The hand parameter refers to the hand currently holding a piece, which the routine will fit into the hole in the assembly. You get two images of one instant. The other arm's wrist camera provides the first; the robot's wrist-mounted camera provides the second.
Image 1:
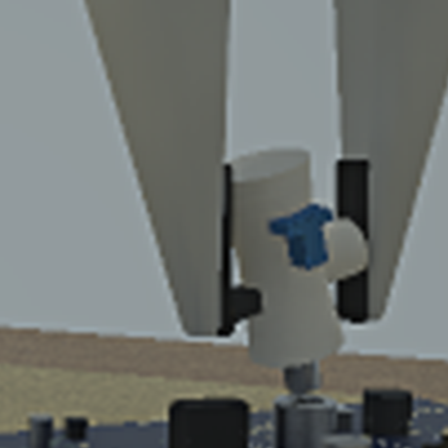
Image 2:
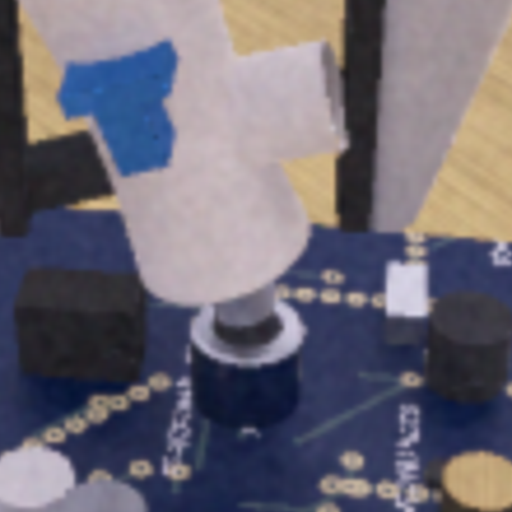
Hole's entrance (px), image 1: (305, 399)
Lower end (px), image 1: (304, 387)
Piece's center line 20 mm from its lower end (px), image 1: (280, 266)
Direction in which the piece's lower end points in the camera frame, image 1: [0.25, 0.91, 0.32]
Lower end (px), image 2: (247, 306)
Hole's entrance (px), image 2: (247, 324)
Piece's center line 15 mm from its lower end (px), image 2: (191, 165)
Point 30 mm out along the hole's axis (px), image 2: (253, 8)
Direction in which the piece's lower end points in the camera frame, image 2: [0.31, 0.59, 0.74]
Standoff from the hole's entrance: 0.18 cm
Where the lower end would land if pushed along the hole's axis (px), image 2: (247, 323)
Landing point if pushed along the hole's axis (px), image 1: (304, 399)

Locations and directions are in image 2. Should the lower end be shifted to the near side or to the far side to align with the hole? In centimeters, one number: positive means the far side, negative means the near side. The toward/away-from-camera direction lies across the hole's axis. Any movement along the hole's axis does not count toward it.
-0.02

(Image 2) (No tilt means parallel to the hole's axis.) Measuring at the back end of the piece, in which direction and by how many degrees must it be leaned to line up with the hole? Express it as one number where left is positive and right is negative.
-18°

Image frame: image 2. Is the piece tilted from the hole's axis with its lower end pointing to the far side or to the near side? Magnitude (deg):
Far side, 2°

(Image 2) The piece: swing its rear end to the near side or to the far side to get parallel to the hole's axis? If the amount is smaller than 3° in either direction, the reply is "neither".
neither
